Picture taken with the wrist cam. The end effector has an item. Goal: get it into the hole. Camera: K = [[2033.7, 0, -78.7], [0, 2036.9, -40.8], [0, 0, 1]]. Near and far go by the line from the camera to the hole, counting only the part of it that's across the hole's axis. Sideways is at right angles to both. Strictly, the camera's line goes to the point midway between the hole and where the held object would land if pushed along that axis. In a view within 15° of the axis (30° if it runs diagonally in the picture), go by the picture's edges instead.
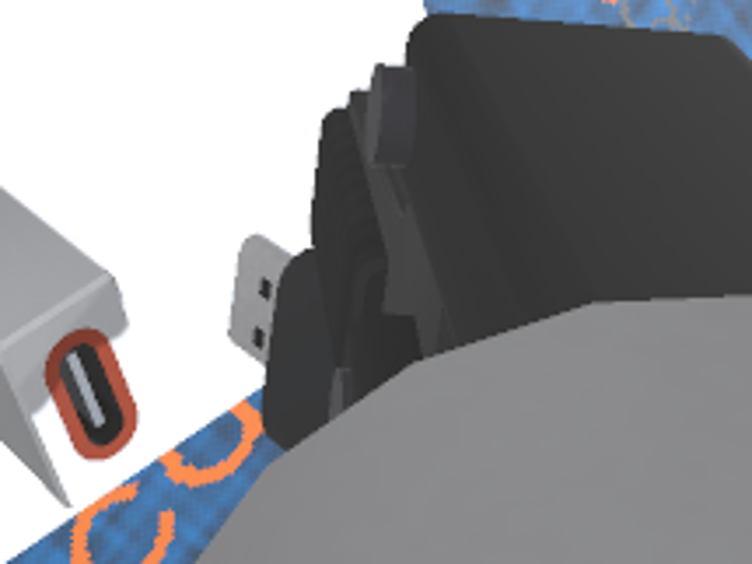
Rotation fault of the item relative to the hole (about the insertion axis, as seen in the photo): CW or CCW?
CW

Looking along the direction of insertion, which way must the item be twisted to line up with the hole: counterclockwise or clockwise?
counterclockwise

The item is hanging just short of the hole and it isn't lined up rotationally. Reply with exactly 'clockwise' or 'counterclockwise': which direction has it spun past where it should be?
clockwise

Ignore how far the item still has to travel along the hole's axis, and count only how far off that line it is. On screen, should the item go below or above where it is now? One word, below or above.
below

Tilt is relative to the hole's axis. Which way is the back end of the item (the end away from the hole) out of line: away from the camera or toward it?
Away from the camera
